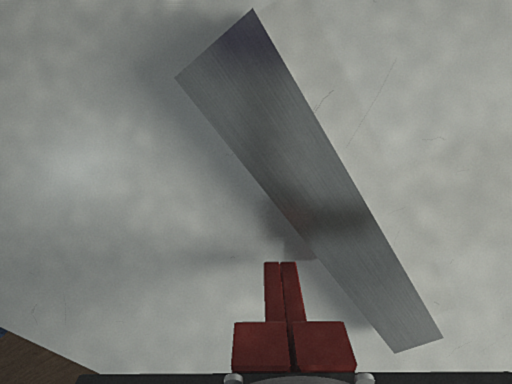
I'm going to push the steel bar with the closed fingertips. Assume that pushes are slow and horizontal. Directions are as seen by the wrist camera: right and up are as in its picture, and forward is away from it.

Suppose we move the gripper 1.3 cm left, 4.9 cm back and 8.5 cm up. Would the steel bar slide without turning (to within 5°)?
No.

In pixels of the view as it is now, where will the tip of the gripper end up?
(250, 34)

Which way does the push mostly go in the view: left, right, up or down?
up

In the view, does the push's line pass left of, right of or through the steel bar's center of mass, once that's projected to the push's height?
Left of it

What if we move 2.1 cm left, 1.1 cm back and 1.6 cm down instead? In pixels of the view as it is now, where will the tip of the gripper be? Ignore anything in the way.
(235, 315)

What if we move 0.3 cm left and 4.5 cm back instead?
(283, 321)

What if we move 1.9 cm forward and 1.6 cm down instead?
(276, 290)
